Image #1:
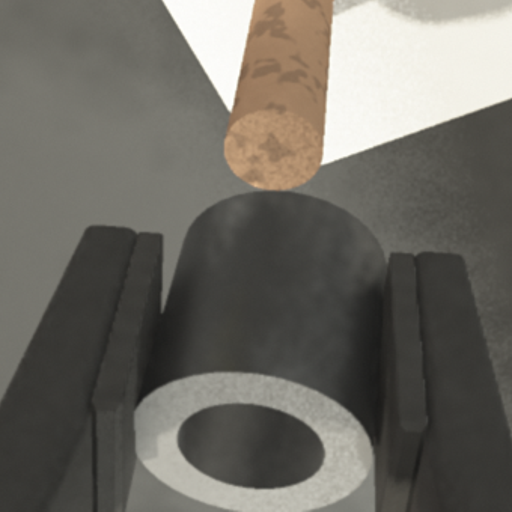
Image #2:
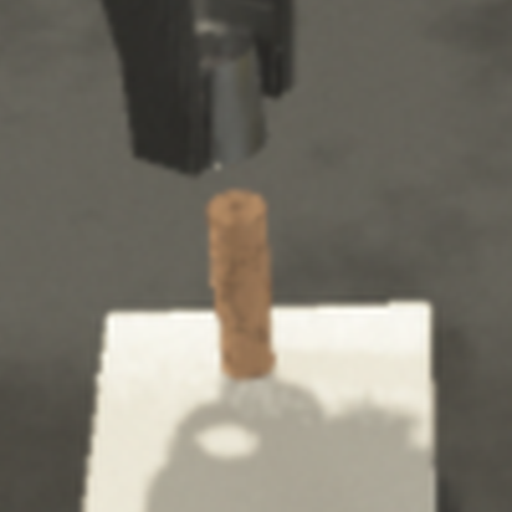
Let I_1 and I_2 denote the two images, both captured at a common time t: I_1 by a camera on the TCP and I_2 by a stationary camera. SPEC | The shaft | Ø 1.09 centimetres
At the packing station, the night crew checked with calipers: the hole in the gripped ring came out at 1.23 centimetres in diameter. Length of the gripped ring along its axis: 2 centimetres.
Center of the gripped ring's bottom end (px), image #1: [284, 262]
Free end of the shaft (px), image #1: [273, 150]
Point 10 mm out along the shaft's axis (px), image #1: [265, 209]
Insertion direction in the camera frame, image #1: [0.00, -0.52, 0.86]
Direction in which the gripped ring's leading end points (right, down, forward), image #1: [0.07, -0.60, 0.80]
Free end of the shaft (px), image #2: [236, 207]
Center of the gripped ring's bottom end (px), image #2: [214, 144]
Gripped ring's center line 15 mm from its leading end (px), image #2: [203, 72]
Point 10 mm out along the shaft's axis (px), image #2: [232, 163]
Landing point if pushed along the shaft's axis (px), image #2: [219, 211]
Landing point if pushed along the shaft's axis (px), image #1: [294, 168]
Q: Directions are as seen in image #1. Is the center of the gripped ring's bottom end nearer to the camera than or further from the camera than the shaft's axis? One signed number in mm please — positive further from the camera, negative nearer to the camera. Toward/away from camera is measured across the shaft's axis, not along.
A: +2.1
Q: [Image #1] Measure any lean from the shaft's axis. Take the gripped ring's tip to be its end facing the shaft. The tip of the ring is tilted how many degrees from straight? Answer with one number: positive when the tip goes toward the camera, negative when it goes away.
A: +6°
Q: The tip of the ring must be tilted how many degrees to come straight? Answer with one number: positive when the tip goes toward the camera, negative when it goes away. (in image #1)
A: -6°
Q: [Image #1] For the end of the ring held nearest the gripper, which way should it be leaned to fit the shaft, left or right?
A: right
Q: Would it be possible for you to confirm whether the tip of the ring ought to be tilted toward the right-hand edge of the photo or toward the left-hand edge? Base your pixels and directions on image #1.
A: It ought to be tilted toward the left-hand edge.
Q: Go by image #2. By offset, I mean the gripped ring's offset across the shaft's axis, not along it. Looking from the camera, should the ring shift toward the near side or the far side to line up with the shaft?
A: Far side
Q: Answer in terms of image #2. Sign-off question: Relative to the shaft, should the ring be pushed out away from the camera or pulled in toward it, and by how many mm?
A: Out away from the camera, 0.8 mm
